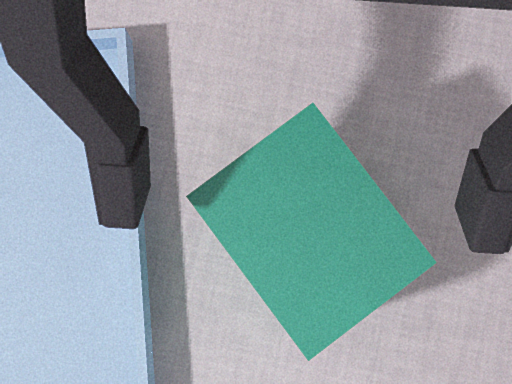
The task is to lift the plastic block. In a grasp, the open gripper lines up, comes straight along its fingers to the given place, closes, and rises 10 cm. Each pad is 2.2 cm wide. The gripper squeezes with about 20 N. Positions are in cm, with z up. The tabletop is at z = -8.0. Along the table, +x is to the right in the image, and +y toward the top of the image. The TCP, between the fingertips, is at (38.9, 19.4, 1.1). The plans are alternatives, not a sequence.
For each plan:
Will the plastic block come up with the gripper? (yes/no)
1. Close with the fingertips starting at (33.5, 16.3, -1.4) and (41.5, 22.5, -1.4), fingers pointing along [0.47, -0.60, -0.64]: yes
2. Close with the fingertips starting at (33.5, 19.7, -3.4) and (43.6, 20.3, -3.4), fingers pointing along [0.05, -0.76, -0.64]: yes
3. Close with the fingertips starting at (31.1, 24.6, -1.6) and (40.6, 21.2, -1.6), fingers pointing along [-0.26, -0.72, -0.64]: no
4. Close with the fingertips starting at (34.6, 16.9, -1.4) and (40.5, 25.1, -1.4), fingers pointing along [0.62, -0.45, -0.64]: yes
